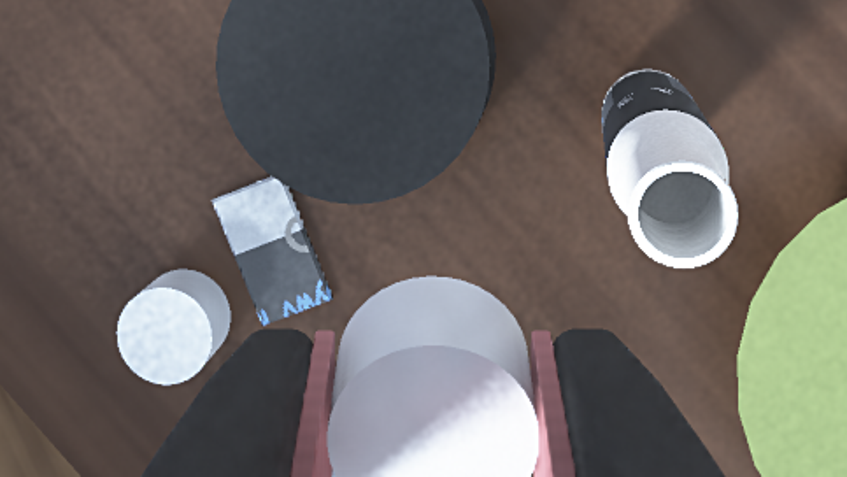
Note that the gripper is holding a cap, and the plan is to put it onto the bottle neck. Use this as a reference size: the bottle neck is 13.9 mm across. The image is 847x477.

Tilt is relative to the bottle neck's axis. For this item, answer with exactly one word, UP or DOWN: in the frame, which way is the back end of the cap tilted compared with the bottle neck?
DOWN
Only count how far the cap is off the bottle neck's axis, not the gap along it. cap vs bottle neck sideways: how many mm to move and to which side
27.7 mm, right
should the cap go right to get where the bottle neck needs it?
yes
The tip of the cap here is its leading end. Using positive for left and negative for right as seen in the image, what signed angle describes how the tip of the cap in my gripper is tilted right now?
7°
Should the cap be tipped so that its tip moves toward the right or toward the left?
Its tip should move toward the right.
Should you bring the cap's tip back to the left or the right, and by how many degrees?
The right, 7°
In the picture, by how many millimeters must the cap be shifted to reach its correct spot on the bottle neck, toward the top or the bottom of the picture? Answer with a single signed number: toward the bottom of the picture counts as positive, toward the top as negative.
-6.6 mm
